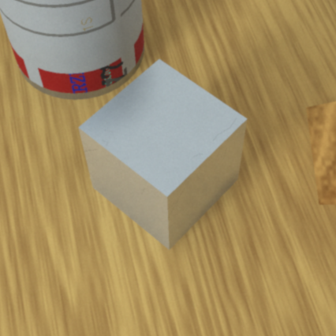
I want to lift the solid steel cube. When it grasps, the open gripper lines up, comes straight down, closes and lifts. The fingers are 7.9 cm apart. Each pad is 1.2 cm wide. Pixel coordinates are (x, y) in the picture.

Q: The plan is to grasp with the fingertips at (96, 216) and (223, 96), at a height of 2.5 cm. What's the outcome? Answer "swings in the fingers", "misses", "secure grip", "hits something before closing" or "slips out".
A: secure grip
